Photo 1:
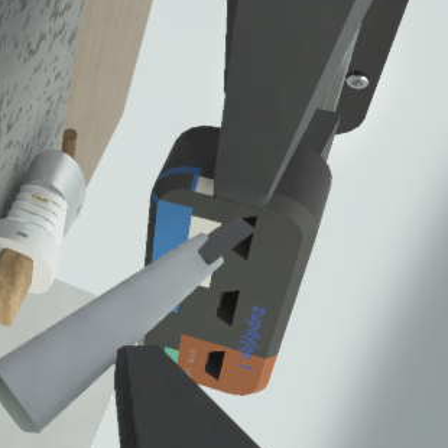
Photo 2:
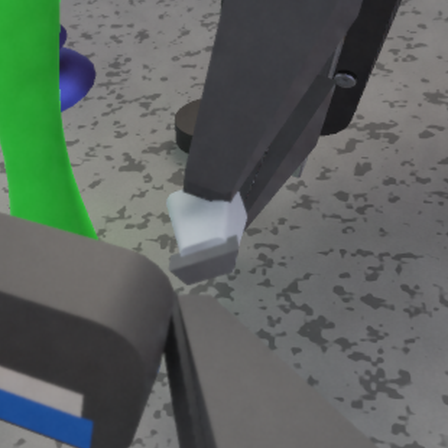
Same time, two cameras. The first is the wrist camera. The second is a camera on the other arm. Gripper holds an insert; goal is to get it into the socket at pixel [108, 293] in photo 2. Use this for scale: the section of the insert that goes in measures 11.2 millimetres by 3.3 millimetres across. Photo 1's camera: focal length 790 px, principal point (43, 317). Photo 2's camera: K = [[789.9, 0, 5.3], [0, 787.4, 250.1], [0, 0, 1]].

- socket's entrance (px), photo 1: (242, 236)
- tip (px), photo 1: (234, 229)
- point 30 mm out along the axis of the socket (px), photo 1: (195, 363)
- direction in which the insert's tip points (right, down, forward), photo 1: [0.78, -0.57, 0.25]
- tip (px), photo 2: (206, 269)
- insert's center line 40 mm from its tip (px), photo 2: (206, 215)
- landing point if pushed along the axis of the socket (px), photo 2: (188, 320)
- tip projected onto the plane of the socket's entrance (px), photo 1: (250, 185)

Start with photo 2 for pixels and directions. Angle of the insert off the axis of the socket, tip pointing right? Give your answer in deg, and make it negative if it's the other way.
3

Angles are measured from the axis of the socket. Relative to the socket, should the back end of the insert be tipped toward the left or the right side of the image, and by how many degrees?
Toward the right side, 3 degrees

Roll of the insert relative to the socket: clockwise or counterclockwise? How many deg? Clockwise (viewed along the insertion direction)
clockwise, 31 deg

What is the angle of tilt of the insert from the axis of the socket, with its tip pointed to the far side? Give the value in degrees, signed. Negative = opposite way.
-30

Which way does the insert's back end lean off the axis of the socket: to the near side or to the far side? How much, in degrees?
far side, 30 deg
